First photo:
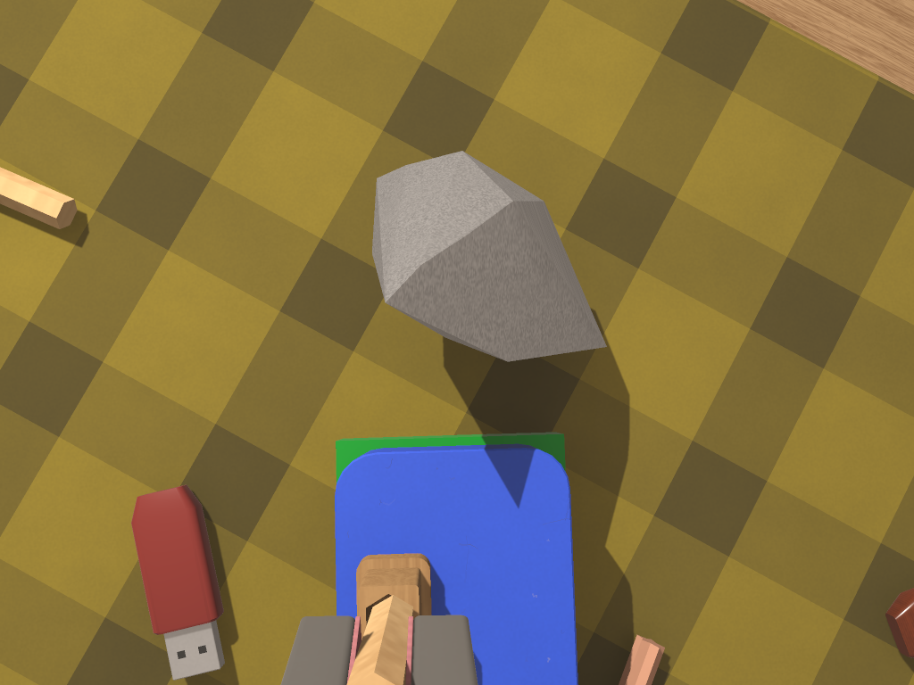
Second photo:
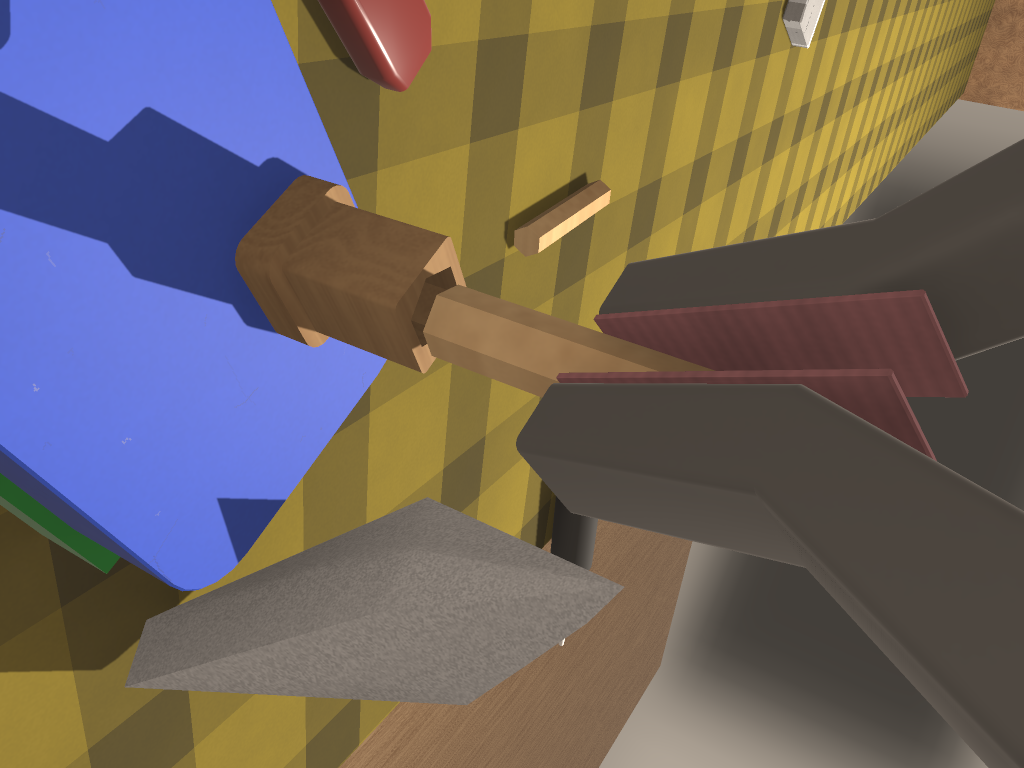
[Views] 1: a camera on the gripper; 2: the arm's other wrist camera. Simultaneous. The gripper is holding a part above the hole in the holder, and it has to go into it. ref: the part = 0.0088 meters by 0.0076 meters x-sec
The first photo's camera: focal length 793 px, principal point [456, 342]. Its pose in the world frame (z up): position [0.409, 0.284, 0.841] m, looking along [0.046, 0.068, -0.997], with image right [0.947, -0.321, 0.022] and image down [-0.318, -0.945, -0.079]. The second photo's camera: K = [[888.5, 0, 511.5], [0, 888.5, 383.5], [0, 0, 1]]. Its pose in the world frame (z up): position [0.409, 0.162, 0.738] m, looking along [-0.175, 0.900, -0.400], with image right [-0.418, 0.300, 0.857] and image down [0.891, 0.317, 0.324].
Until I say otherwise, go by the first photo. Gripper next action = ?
Move the part 0.7 mm left and 0.9 mm away from the camera. Then slide it straight in.
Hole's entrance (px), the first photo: [388, 620]
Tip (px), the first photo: [393, 618]
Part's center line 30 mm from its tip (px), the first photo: [381, 672]
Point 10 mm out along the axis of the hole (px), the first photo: [385, 635]
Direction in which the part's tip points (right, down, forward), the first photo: [-0.02, 0.08, 1.00]
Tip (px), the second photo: [445, 320]
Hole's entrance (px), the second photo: [436, 306]
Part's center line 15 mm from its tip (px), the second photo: [558, 360]
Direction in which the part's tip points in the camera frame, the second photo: [-0.86, -0.32, 0.40]
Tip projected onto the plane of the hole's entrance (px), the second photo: [433, 316]
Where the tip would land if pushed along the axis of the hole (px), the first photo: [393, 616]
